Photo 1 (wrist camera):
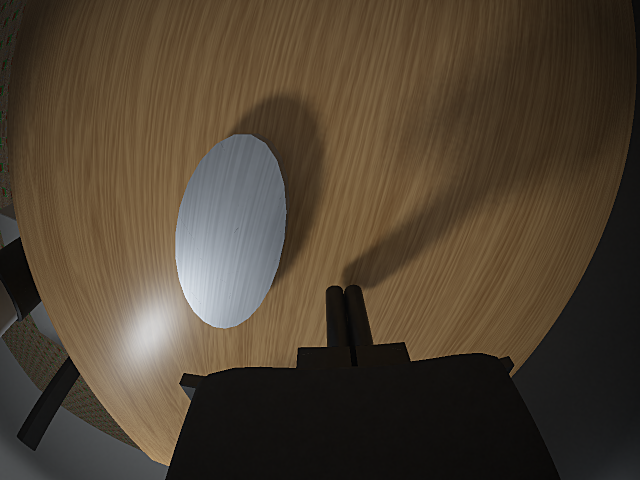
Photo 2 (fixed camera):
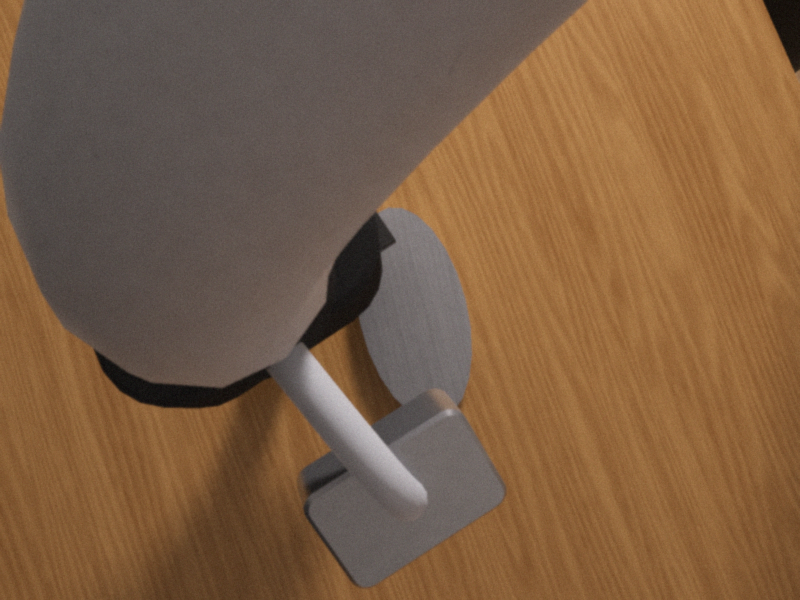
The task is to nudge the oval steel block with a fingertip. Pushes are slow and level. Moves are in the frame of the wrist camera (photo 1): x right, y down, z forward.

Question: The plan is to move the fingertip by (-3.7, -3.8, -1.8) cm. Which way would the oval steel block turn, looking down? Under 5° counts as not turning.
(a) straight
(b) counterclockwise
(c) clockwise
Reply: b

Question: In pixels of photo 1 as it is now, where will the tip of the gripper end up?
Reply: (264, 221)

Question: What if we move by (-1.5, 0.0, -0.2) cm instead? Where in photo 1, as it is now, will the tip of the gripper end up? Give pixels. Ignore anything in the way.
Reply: (314, 297)
